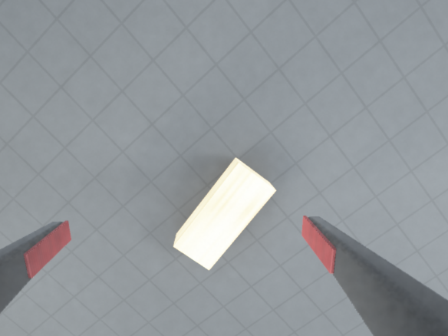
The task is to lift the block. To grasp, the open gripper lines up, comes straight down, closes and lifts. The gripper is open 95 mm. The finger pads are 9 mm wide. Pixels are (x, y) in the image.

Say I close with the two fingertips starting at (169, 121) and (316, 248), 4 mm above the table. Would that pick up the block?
Yes
